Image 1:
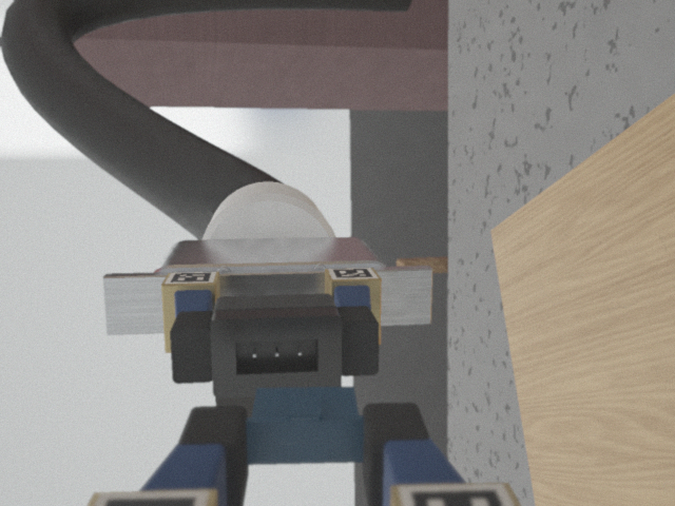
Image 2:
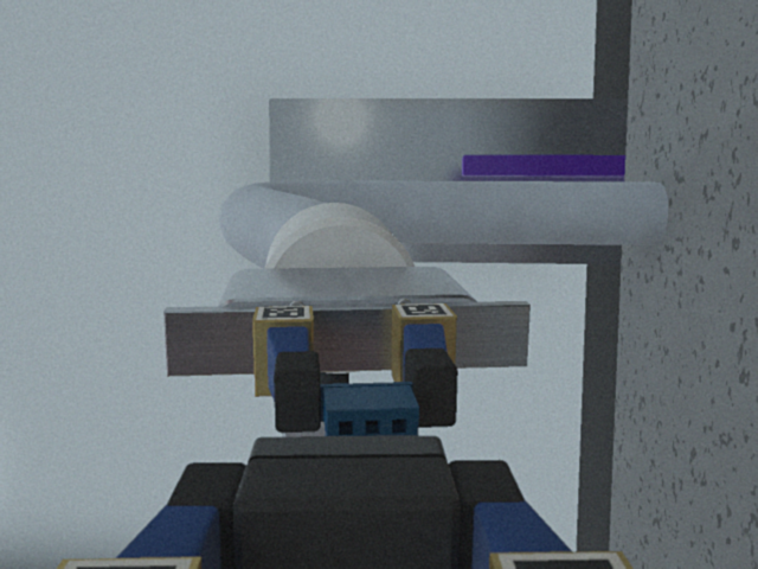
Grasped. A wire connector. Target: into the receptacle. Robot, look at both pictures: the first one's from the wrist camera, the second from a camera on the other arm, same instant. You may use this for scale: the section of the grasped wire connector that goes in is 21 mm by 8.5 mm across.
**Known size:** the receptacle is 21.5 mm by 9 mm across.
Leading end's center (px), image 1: (305, 404)
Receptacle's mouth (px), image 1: (277, 357)
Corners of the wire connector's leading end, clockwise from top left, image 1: (256, 387), (353, 385), (353, 421), (257, 423)
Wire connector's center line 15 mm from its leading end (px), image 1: (305, 438)
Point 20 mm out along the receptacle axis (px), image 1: (279, 387)
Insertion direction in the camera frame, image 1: [-0.12, -0.20, 0.97]
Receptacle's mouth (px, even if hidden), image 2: (348, 491)
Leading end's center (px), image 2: (372, 427)
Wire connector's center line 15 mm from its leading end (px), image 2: (366, 402)
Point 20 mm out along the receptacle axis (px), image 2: (348, 445)
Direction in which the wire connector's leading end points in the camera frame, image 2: [0.11, 0.21, -0.97]
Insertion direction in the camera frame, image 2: [0.04, 0.20, -0.98]
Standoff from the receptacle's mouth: 29.8 mm
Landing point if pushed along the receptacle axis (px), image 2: (377, 490)
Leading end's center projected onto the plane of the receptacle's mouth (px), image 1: (297, 356)
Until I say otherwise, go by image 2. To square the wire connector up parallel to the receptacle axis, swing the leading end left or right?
Left
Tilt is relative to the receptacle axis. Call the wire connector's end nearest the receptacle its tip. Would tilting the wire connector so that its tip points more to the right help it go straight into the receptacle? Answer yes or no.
no
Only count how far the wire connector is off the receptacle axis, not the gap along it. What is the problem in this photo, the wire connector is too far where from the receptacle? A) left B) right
B
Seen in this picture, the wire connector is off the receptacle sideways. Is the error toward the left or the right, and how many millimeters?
Toward the right, 5.4 mm
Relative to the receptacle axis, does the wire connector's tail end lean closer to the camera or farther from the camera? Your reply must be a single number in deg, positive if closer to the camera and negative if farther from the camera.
1
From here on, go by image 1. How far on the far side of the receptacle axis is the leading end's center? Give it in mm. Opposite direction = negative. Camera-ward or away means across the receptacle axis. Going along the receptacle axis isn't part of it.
0.6
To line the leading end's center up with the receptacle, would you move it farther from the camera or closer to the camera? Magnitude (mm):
Closer, 0.6 mm
